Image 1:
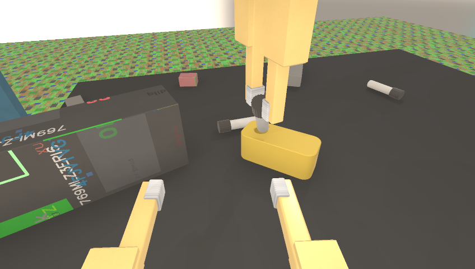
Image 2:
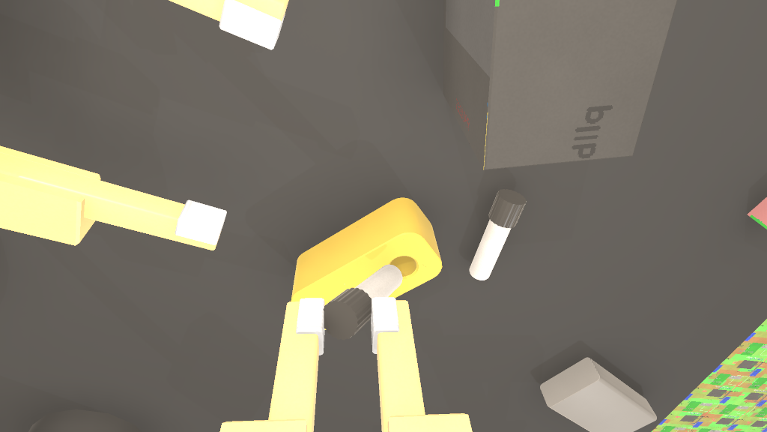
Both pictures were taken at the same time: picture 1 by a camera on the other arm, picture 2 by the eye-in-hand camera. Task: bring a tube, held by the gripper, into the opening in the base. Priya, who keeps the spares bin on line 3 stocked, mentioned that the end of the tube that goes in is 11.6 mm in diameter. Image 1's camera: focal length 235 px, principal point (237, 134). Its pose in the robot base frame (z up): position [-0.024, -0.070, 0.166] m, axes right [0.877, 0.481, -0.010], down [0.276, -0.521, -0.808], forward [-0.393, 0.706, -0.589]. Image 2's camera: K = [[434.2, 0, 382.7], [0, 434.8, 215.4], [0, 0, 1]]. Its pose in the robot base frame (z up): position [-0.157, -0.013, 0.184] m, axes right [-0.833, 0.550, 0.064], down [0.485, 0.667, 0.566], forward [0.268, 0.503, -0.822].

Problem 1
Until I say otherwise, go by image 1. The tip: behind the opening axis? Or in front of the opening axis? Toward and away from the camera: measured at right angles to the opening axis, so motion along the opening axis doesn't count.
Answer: in front
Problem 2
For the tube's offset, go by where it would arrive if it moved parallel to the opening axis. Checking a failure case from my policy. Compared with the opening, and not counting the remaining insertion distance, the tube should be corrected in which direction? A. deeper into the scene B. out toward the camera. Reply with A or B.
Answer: A
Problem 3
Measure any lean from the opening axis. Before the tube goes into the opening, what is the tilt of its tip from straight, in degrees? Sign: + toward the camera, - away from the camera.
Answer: -34°
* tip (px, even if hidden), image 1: (263, 127)
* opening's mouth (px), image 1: (260, 129)
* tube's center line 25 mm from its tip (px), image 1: (261, 116)
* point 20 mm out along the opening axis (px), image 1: (261, 112)
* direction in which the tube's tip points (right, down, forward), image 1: [0.14, 0.34, 0.93]
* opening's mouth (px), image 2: (403, 267)
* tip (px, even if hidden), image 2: (391, 276)
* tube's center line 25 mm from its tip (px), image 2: (369, 294)
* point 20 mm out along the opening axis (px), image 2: (407, 298)
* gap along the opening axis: 7.3 mm
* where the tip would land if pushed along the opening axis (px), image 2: (390, 265)
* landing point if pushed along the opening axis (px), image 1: (262, 133)
